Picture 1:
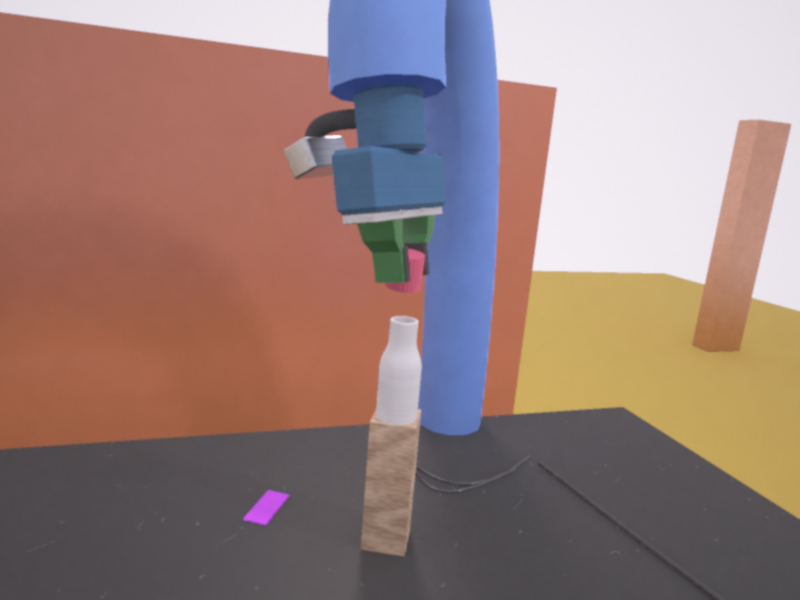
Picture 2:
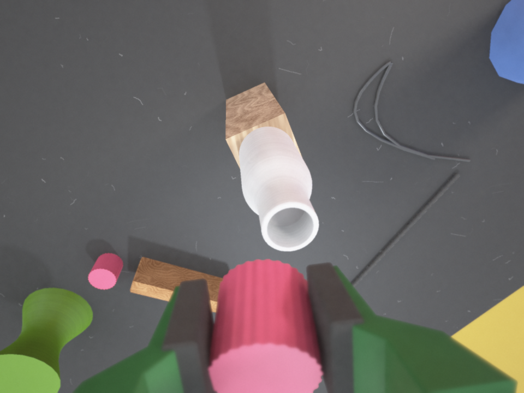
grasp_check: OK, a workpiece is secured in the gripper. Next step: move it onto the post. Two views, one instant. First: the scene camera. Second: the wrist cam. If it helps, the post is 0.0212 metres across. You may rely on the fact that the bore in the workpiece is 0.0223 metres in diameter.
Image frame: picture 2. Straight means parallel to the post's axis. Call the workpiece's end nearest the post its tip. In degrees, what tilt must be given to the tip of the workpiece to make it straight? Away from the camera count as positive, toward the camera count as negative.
+4°
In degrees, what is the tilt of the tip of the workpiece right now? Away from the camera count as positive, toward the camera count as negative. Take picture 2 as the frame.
-4°
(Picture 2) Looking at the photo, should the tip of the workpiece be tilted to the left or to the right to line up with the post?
To the left.
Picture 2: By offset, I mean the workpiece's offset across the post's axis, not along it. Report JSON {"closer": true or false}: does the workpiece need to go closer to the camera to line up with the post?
{"closer": true}
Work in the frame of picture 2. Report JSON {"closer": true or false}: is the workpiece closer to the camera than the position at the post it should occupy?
{"closer": false}
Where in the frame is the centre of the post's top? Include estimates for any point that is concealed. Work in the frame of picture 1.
(404,319)
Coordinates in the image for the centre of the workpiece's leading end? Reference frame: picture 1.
(402,286)
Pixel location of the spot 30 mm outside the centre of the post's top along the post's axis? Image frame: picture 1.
(407,281)
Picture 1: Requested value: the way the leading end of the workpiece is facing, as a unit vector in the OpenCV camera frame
[-0.11, 0.93, 0.35]
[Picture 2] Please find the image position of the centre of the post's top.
(290,228)
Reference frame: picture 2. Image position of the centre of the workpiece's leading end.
(263,292)
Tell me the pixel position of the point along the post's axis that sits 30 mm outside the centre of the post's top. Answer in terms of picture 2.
(308,284)
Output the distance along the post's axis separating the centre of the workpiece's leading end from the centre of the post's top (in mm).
28.4 mm
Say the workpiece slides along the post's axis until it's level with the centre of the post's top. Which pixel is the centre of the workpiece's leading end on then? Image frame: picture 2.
(256,237)
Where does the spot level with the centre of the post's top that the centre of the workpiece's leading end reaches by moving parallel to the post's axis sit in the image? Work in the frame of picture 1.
(399,324)
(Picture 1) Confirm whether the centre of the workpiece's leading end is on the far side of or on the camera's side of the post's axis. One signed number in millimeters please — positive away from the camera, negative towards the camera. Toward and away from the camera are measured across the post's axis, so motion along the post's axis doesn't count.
-12.5
